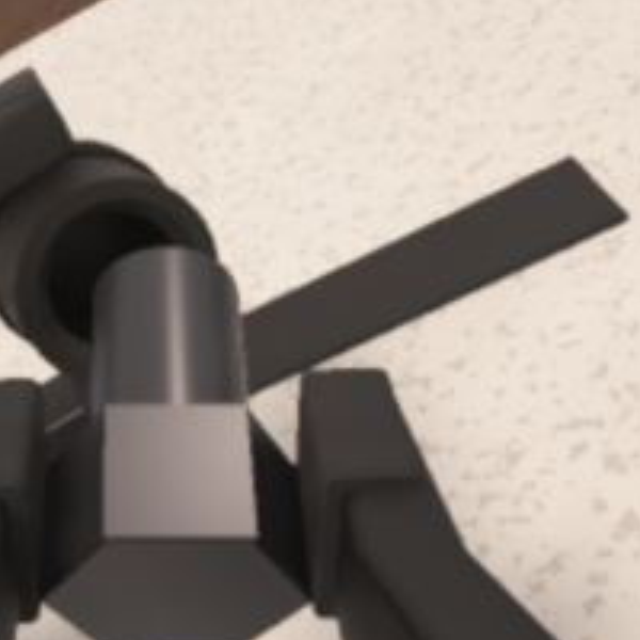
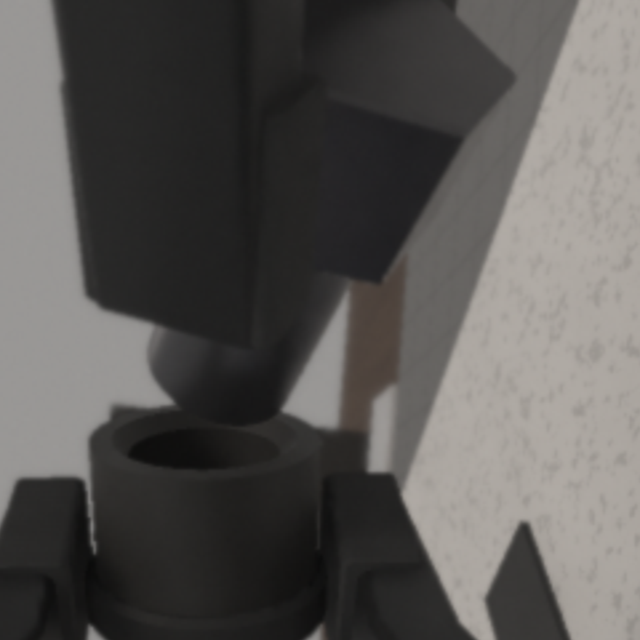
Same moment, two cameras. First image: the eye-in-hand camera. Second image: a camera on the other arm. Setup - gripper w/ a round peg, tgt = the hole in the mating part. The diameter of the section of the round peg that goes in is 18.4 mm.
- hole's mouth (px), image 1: (119, 284)
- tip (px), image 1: (166, 299)
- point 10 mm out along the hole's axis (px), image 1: (144, 305)
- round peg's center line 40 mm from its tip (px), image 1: (174, 580)
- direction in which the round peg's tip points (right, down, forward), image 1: [0.02, -0.80, 0.60]
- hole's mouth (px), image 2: (203, 436)
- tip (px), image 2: (220, 367)
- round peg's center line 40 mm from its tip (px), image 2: (357, 56)
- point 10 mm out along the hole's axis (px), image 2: (202, 355)
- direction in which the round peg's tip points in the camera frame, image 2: [-0.27, 0.57, 0.78]
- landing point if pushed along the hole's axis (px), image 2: (220, 428)
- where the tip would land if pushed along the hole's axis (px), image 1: (146, 283)

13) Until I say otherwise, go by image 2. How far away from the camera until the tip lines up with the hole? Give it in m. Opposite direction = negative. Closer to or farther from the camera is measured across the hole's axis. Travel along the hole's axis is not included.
-0.0031

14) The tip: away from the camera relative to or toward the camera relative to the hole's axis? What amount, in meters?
away, 0.0031 m

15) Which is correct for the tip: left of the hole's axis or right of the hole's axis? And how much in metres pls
right, 0.0021 m

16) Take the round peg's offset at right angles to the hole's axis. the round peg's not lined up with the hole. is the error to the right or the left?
to the right

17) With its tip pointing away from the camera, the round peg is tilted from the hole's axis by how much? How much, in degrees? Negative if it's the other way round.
30

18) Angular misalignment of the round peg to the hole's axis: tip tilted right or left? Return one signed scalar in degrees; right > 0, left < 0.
-18

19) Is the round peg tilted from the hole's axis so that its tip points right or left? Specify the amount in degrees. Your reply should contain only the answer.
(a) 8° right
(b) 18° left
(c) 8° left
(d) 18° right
b

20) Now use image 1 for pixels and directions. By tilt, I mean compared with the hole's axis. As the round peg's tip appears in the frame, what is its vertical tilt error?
Tip tilted up
